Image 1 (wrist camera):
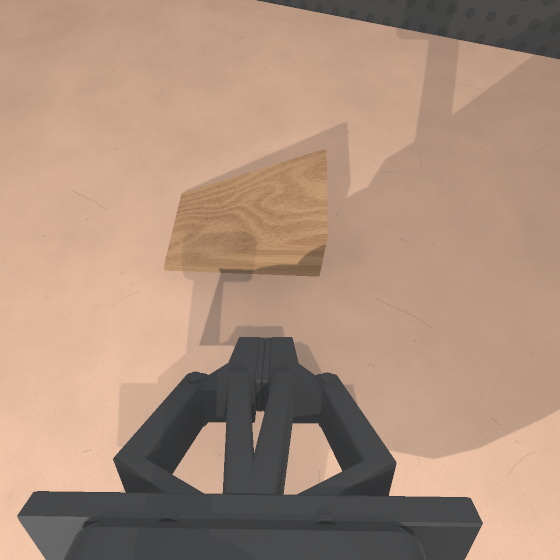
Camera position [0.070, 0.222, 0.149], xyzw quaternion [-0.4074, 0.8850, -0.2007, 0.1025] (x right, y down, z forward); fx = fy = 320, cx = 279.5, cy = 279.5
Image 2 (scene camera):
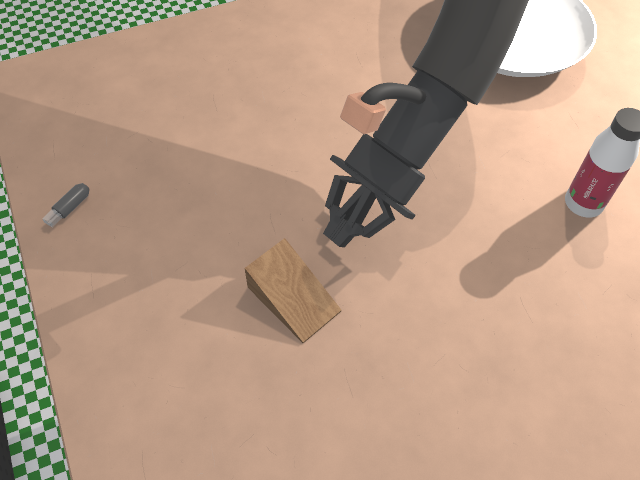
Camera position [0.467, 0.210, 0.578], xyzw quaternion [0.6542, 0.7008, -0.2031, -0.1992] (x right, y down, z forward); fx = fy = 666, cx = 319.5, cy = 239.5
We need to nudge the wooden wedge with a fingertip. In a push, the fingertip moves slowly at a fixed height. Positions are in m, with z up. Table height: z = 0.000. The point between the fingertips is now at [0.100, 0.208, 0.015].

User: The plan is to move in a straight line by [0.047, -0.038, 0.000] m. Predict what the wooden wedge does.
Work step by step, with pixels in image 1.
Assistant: The push goes from [266, 351] to [265, 232].
In image 1, it goes mostly up.
The center of mass is at [265, 220].
The push's line passes through the center of mass.
Pushing up, through the center of mass, slides it with almost no turn.
Answer: It slides along with almost no turn.
